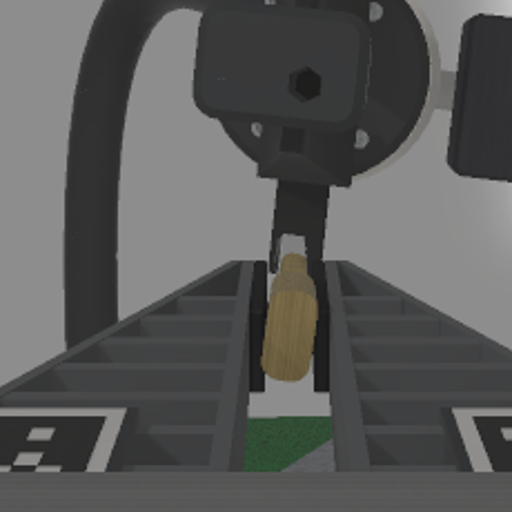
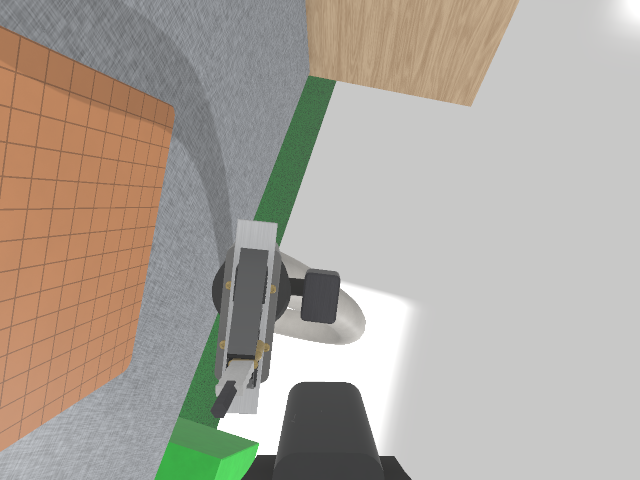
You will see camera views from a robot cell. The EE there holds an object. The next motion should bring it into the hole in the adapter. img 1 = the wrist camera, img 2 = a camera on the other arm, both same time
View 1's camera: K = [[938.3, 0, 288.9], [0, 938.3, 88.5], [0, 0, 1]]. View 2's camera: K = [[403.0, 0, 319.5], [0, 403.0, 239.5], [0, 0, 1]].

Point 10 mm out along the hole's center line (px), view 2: (315, 403)

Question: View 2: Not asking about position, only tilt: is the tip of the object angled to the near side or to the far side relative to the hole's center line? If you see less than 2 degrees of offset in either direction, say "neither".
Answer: Far side
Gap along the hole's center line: 1.9 mm
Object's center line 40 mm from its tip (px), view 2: (244, 361)
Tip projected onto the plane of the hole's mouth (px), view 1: (290, 246)
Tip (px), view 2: (218, 410)
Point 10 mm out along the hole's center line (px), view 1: (300, 85)
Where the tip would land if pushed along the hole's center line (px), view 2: (217, 413)
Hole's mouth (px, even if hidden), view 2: (314, 416)

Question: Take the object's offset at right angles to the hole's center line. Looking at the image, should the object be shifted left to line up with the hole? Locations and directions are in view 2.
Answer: No

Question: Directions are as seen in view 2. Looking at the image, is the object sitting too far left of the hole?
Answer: Yes
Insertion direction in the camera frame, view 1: [0.09, -0.01, 1.00]
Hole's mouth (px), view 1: (305, 84)
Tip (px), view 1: (289, 248)

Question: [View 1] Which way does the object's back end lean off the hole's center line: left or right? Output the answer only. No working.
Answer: Right

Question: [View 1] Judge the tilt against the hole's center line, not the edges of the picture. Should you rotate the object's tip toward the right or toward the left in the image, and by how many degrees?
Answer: Toward the right, 5°

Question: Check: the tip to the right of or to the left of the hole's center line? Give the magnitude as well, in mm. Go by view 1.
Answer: Left, 2.6 mm

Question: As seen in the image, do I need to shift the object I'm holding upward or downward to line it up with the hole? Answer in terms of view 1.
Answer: upward

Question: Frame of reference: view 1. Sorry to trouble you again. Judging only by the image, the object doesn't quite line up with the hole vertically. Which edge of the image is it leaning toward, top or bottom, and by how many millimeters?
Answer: Bottom, 29.4 mm
